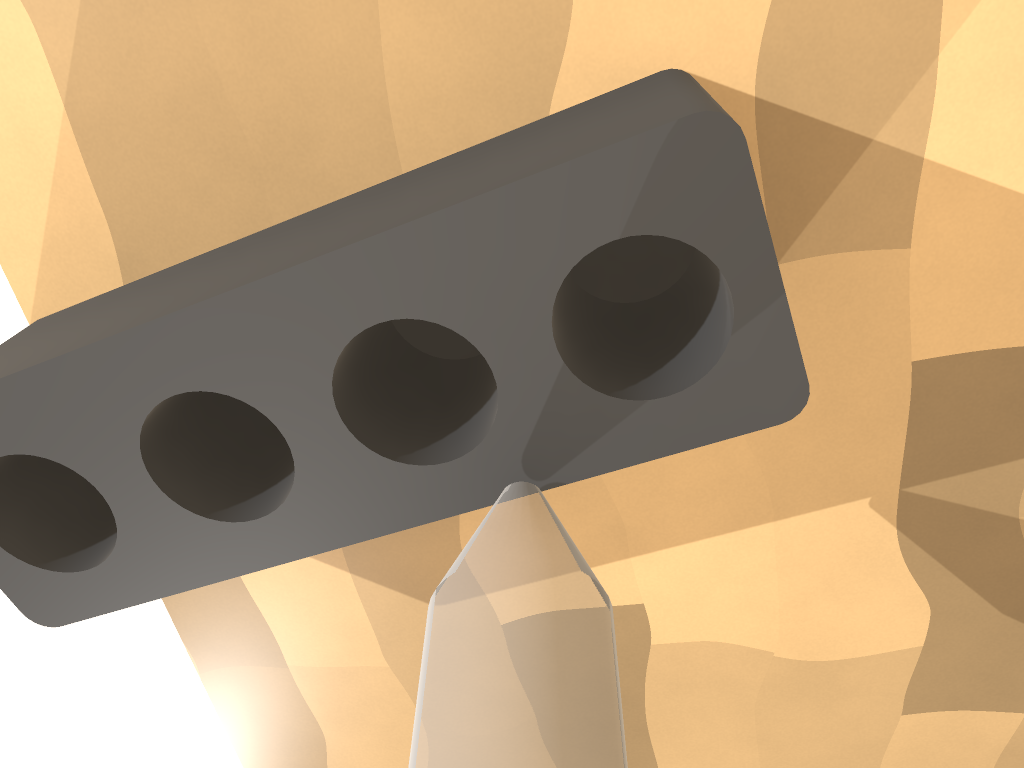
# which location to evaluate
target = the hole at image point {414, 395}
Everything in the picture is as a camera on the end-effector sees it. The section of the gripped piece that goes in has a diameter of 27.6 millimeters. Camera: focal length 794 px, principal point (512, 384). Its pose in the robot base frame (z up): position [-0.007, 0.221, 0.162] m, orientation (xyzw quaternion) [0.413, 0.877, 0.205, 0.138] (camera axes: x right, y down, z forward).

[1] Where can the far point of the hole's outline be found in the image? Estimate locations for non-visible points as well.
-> (403, 463)
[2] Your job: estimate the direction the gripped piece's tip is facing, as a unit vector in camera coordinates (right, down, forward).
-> [0.02, -0.62, 0.79]
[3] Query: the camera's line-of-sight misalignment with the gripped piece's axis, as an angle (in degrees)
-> 46
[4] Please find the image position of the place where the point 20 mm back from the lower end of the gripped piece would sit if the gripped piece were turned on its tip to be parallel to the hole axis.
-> (514, 574)
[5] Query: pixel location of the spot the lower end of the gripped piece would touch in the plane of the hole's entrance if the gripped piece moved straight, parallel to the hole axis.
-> (523, 485)
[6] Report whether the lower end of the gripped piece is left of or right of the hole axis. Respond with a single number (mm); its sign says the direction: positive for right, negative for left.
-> 22
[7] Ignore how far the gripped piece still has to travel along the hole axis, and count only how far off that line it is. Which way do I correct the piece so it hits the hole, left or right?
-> left
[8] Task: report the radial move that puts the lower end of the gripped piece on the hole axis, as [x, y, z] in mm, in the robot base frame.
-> [-2.3, -25.3, 0.0]
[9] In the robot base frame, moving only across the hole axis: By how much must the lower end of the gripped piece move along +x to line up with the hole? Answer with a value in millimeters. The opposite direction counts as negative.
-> -2
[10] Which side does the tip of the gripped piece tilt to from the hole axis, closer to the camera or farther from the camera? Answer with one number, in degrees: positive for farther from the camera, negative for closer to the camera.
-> -9
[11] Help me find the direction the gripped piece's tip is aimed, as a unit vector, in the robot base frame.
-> [-0.10, -0.15, -0.98]
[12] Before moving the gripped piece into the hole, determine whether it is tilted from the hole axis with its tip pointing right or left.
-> Left
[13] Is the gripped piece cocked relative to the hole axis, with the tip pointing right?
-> No
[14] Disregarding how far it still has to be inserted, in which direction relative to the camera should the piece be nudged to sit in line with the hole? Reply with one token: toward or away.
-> toward
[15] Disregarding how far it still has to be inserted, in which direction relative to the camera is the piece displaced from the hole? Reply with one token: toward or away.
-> away
